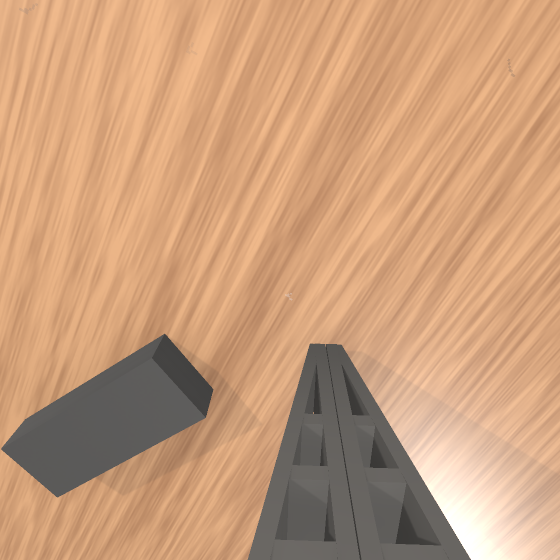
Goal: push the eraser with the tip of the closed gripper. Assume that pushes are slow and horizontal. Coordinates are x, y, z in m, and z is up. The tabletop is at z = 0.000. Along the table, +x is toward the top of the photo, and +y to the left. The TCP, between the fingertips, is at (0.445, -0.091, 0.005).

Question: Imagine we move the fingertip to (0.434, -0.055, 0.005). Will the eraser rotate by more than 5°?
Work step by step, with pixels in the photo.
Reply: The push goes from (324, 365) to (190, 397).
In the photo, it goes mostly left.
The center of mass is at (109, 418).
The push's line passes through the center of mass.
Pushing left, through the center of mass, slides it with almost no turn.
Answer: No

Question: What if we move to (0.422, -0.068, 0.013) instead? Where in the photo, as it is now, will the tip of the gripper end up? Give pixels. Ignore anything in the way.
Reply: (235, 452)
